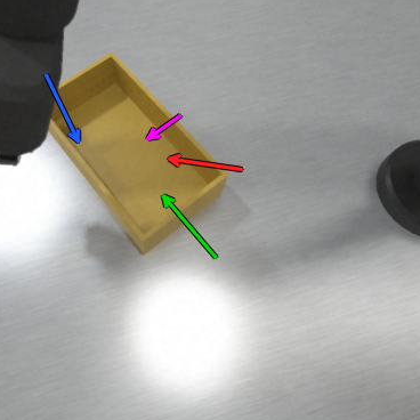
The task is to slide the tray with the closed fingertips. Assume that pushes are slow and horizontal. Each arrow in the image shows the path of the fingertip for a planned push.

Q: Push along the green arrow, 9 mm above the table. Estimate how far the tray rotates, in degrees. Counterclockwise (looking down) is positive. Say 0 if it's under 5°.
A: 0
